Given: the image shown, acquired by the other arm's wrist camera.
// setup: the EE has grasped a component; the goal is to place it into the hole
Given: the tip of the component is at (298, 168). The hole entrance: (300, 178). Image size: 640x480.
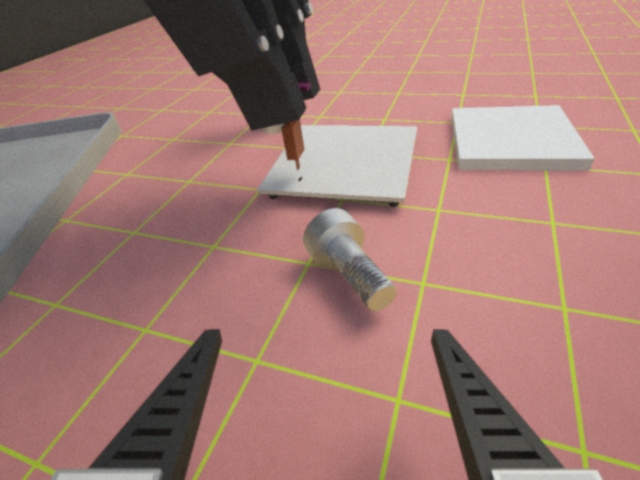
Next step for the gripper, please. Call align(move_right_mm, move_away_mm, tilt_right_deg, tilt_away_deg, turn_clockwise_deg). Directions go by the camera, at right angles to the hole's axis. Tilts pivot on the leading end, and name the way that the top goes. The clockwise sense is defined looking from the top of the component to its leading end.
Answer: align(-0.1, -0.1, 0, 0, 0)
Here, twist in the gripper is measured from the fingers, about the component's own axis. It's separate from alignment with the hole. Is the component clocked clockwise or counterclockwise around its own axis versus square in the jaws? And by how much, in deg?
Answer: Can't tell exactly from this view: probably between 19° clockwise and 43° counterclockwise. A closer look or another angle would help.
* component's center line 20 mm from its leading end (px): (292, 132)
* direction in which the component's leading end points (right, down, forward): [0.11, 0.76, 0.64]
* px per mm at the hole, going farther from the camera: 1.0
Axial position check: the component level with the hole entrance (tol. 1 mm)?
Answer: no
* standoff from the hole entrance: 6.1 mm
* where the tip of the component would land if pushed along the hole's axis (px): (300, 178)
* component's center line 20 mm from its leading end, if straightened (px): (292, 132)
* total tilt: 0°
